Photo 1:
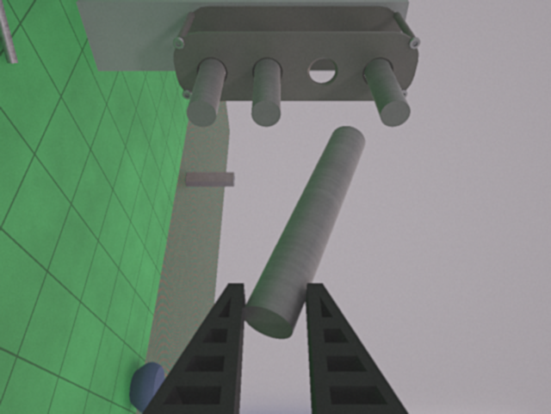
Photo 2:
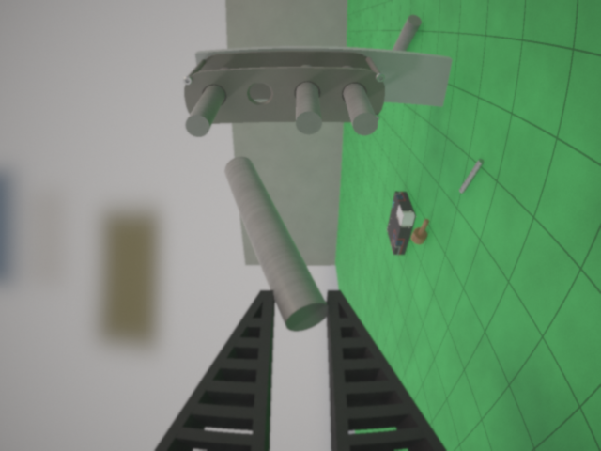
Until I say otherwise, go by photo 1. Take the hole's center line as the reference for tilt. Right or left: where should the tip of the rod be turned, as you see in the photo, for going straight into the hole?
left
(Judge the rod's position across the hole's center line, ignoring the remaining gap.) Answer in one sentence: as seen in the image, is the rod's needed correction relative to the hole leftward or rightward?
Its needed correction is leftward.
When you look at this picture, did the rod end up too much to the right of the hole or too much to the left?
right
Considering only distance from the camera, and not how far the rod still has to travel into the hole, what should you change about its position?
Move it farther from the camera
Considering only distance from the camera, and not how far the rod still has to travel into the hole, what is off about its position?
It is too close to the camera
